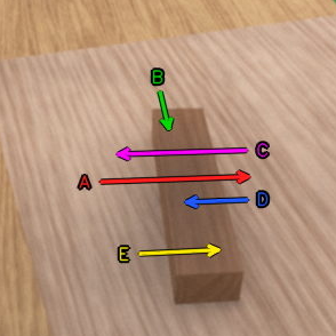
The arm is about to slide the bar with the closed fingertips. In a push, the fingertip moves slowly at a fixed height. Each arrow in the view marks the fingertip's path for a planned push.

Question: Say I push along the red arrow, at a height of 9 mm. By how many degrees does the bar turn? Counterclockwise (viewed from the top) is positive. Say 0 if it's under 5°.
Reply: -43

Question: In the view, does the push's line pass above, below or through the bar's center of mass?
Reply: Above it

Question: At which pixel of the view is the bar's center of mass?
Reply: (190, 193)

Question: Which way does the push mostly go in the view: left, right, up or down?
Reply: right

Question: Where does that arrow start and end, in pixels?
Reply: From (101, 181) to (247, 176)
